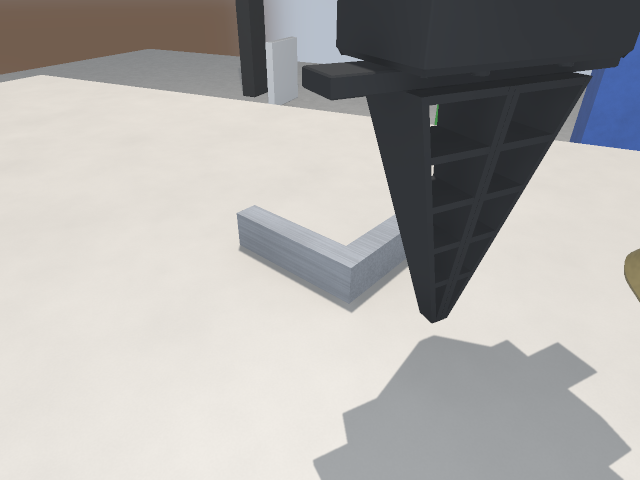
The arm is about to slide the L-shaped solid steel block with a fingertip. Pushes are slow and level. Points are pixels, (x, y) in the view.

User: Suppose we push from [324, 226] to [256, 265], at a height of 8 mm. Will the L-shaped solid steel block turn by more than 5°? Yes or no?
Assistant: Yes
